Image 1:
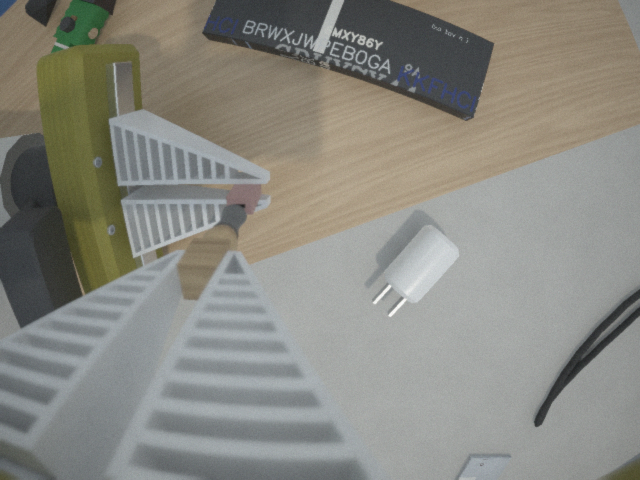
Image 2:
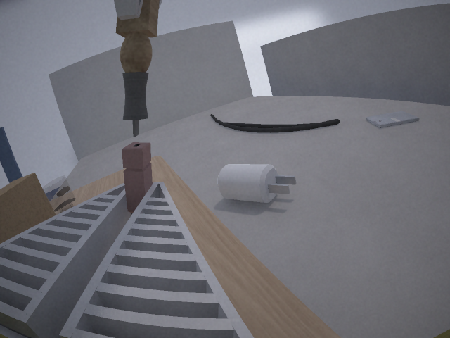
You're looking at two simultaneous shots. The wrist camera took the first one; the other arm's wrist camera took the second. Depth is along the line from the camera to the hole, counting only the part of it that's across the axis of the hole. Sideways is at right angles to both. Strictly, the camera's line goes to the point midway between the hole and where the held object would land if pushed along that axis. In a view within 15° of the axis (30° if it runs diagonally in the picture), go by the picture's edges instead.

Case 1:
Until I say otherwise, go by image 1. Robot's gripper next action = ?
It's lined up and straight, so guide it straight in.
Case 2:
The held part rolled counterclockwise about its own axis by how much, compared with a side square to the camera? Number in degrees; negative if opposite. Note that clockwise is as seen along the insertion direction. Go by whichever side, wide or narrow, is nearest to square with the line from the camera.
29.6
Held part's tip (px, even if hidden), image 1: (237, 209)
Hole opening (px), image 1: (239, 206)
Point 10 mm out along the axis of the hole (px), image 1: (233, 216)
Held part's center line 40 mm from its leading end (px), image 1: (209, 264)
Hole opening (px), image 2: (136, 145)
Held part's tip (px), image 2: (136, 135)
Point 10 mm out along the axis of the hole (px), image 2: (135, 116)
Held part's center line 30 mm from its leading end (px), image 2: (136, 47)
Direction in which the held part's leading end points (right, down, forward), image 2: [-0.04, 0.95, 0.30]
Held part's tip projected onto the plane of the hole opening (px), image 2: (136, 145)
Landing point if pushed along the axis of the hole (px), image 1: (239, 206)
